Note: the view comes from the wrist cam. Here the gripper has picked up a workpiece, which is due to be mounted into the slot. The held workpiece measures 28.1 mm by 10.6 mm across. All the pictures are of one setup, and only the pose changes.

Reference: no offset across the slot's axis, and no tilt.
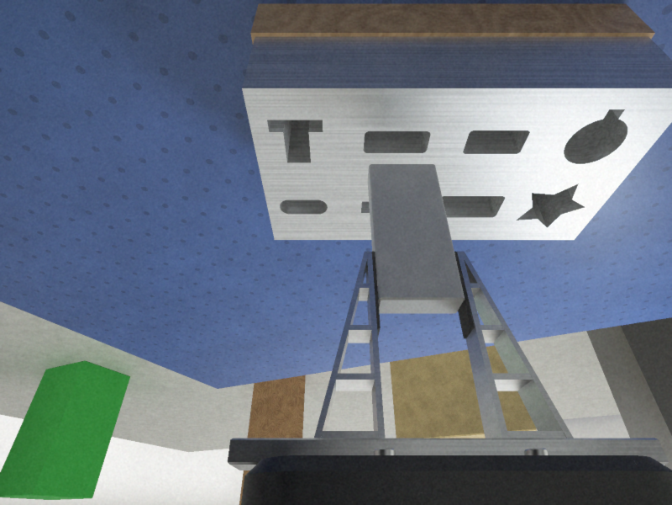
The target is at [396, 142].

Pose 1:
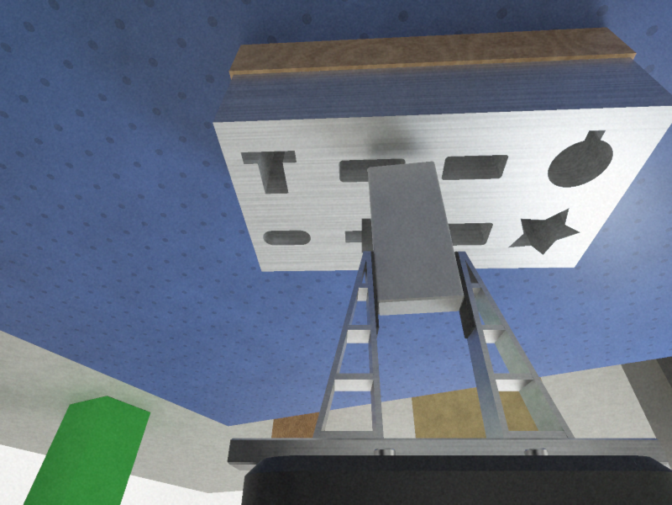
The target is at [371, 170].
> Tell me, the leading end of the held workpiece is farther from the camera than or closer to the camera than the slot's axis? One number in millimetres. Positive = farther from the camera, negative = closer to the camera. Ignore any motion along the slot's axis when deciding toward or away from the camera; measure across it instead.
-3.4
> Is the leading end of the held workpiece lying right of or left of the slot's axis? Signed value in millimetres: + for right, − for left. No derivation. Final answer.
12.5
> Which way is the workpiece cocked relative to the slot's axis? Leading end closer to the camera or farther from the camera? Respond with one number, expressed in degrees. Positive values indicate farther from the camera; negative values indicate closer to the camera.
-5
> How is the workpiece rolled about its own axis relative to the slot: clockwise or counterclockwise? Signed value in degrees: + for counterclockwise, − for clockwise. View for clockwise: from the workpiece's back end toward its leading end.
4
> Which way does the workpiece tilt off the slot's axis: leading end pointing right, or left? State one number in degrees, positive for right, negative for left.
-1
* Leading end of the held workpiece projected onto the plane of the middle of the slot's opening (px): [399, 161]
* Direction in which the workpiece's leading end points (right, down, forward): [0.00, -0.81, 0.58]

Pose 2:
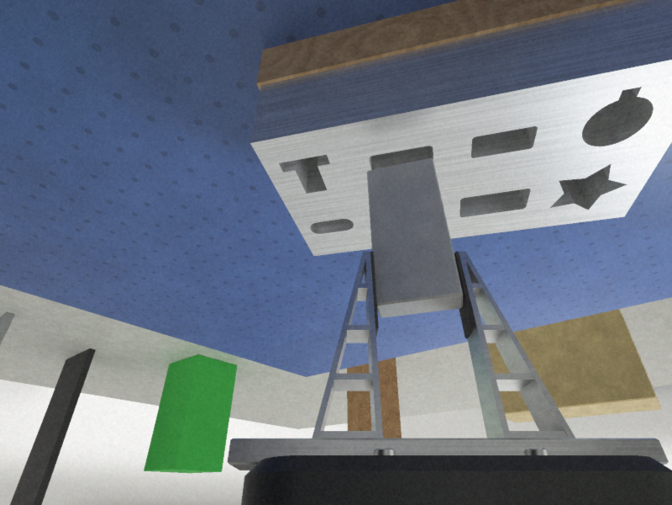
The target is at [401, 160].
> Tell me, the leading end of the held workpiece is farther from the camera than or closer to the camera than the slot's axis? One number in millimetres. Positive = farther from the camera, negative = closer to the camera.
-10.7
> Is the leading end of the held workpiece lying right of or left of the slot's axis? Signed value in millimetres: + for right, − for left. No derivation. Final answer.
-1.0
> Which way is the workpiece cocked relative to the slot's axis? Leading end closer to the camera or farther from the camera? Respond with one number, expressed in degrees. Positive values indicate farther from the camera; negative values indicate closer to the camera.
3
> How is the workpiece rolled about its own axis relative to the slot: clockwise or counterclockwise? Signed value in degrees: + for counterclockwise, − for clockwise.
2
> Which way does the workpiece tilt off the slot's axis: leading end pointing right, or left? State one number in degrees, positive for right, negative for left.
-1
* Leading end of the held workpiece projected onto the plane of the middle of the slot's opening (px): [397, 143]
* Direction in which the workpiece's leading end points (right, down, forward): [0.00, -0.81, 0.58]

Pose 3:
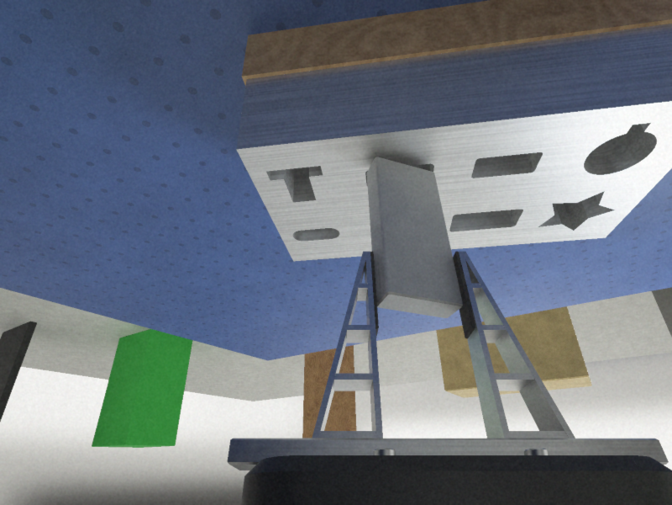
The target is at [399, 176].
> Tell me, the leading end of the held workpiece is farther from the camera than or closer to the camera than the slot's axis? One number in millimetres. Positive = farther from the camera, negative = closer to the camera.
-5.8
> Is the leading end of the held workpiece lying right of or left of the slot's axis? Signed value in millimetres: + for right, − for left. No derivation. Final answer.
0.7
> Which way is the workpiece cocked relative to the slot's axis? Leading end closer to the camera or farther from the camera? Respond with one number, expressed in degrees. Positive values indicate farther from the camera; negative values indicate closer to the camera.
7
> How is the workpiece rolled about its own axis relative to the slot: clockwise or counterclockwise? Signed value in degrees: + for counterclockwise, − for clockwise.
-26
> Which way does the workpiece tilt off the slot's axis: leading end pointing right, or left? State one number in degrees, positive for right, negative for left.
-1
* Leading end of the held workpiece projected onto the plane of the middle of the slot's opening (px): [399, 167]
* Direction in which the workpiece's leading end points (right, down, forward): [0.00, -0.81, 0.58]

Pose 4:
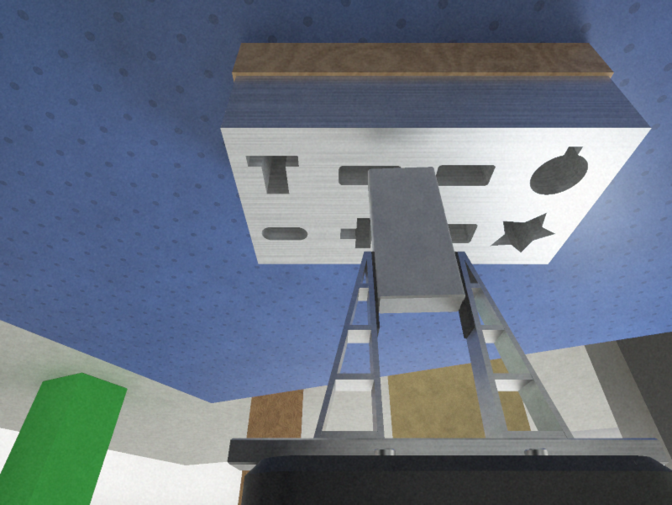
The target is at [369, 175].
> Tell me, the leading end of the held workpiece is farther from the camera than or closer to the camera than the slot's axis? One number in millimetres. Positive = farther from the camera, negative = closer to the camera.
-10.3
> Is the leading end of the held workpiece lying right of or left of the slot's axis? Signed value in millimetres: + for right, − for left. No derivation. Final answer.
13.8
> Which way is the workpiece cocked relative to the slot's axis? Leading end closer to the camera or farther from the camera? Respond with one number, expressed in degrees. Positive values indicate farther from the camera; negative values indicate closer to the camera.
1
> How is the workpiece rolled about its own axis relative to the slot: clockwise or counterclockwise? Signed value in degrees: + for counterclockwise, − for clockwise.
3
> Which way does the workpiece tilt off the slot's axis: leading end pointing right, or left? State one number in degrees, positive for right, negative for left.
0
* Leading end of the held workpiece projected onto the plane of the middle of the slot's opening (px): [396, 154]
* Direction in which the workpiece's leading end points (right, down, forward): [0.00, -0.78, 0.62]

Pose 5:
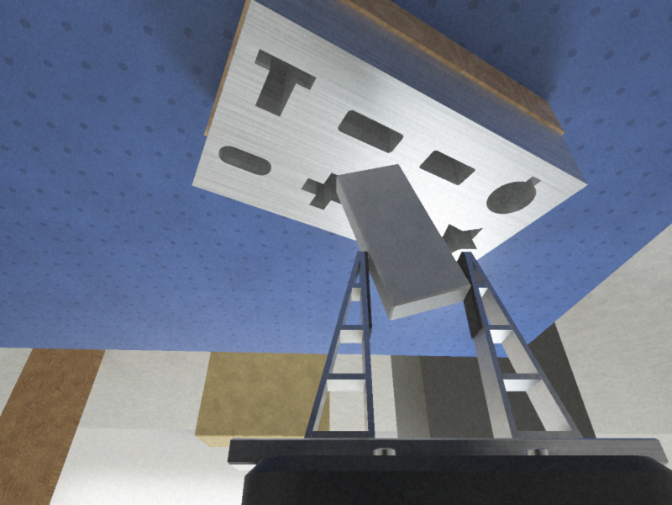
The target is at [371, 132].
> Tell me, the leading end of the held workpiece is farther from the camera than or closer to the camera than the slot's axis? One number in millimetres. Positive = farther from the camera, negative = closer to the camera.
3.8
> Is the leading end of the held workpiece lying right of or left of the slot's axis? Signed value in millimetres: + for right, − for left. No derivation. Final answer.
-3.2
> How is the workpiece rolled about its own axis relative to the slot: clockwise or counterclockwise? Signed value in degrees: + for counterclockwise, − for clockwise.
28
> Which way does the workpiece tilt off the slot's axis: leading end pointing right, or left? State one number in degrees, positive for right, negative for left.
-16
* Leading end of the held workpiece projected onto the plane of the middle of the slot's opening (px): [364, 140]
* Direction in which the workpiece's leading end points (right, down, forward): [-0.28, -0.76, 0.58]

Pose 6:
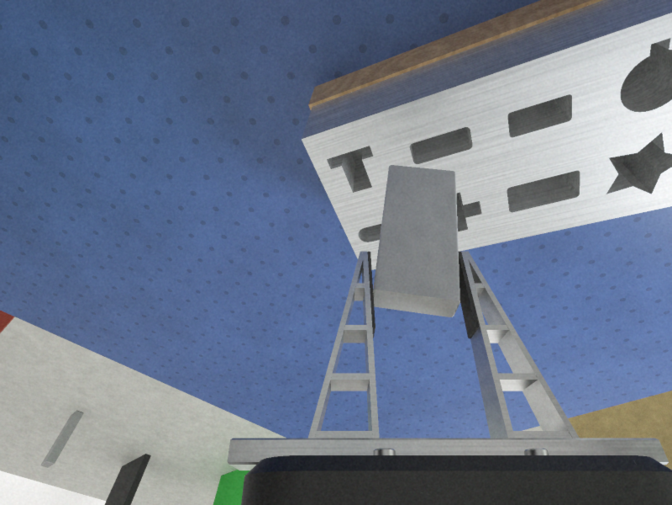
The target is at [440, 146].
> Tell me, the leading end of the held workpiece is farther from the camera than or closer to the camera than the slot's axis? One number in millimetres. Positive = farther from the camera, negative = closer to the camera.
-7.4
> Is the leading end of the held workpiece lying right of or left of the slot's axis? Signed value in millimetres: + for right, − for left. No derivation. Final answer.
-11.7
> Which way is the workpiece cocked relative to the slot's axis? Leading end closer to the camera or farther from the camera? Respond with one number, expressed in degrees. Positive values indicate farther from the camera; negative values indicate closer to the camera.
-8
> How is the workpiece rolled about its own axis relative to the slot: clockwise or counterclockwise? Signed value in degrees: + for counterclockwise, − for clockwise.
-22
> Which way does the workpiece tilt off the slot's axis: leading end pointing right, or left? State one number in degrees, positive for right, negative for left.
8
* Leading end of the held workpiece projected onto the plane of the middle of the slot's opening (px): [414, 139]
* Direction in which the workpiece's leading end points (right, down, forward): [0.17, -0.78, 0.60]
